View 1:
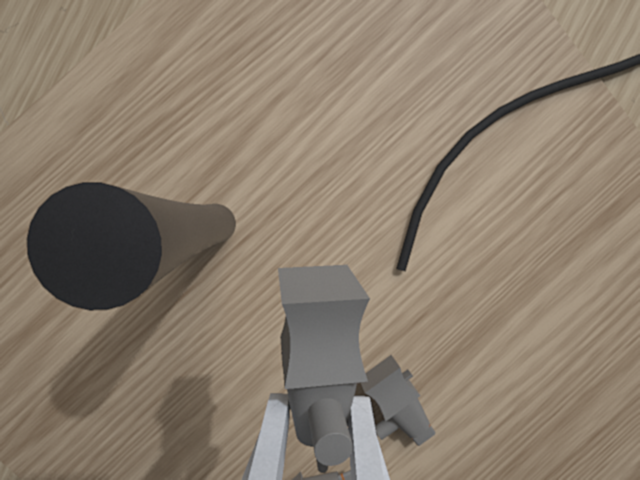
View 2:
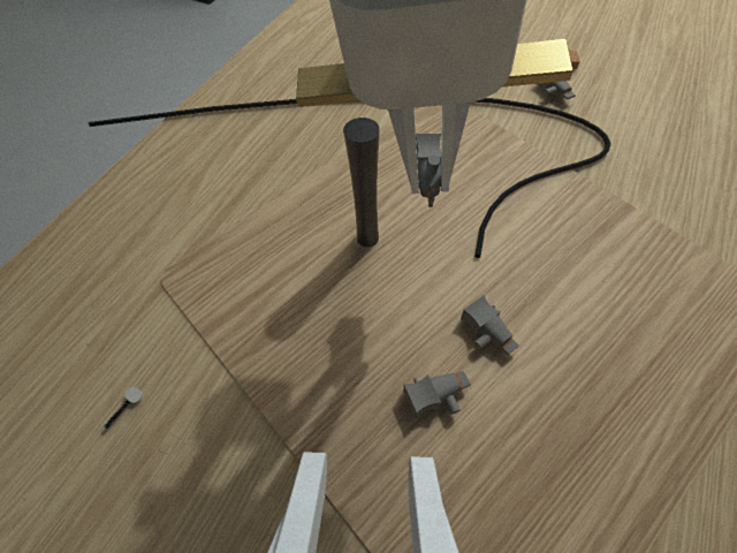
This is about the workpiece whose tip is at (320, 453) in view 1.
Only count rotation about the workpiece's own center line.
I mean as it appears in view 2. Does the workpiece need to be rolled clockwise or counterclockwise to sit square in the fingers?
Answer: Counterclockwise
